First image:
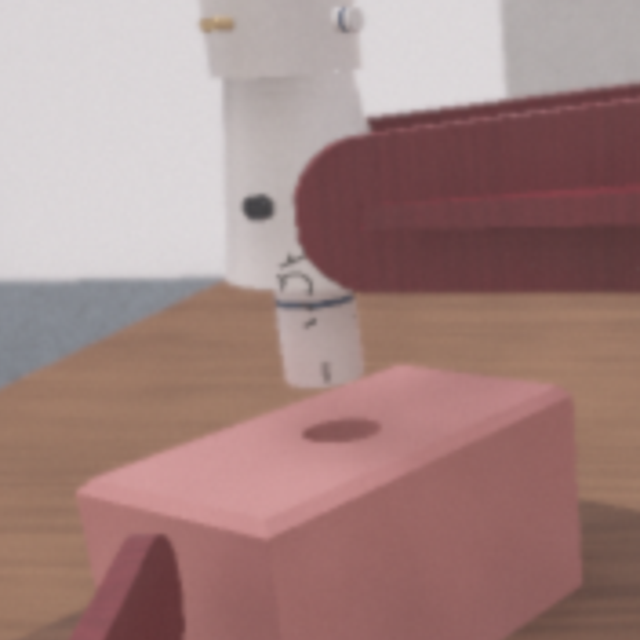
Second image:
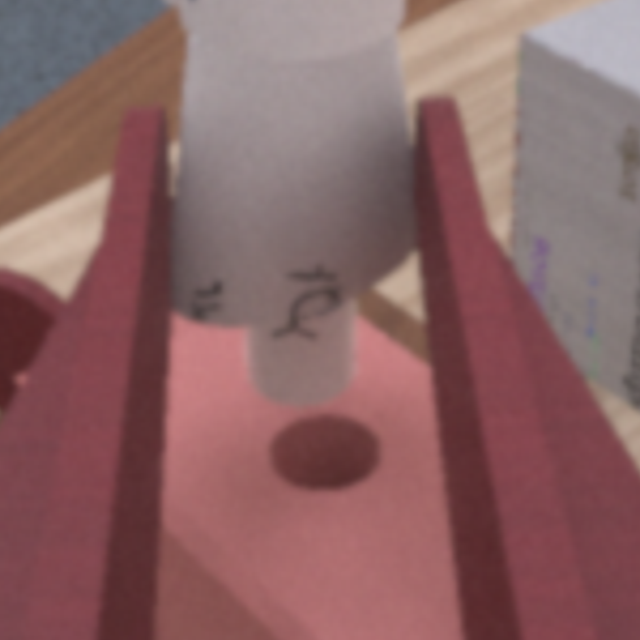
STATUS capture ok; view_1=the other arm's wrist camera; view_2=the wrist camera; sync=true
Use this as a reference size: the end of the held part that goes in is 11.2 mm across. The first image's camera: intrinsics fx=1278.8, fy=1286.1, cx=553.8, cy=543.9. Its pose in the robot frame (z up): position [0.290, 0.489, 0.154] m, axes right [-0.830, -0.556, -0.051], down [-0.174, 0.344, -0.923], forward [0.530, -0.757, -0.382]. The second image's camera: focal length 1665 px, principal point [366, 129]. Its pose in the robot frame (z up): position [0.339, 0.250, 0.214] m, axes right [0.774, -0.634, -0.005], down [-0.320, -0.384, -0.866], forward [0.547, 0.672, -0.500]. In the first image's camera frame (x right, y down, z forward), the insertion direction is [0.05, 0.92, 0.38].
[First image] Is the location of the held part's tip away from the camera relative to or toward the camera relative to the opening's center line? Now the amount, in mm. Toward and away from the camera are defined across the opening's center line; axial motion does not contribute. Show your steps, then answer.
The first image: lower end at [325, 377], opening at [342, 430]
The second image: lower end at [301, 373], opening at [325, 451]
Let g be the gap along the axis, d the offset away from the first image's camera, and s the offset to the right in the first image
s ≈ -1.5 mm
In the first image it looks 7.8 mm out along the axis: 0.96 g + 0.29 d = 7.8
In the second image it looks -2.3 mm across the axis (right is positive): 0.99 d - 0.14 s = -2.3
Solving: g = 8.9 mm, d = -2.5 mm
Final answer: toward, 2.5 mm

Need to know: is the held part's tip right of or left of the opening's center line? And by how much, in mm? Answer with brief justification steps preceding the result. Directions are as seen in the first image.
Lower end at [325, 377], opening at [342, 430]
Gap along the axis ≈ 8.9 mm
Pushed straight in, it lands at [332, 436]
Its miss has a component of 10.5 px left
Scale that way ≈ 6.83 px/mm
Offset = 10.5 / 6.83 = 1.5 mm
Final answer: left, 1.5 mm

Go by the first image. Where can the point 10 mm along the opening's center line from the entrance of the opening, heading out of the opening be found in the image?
[334, 364]

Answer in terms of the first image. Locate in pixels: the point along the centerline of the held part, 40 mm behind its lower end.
[288, 82]

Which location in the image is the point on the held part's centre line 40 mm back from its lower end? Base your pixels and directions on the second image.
[292, 21]

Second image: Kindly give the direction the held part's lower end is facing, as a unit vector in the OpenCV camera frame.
[0.00, 0.87, 0.50]

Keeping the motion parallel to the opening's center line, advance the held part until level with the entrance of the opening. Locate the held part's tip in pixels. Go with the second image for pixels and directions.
[303, 440]
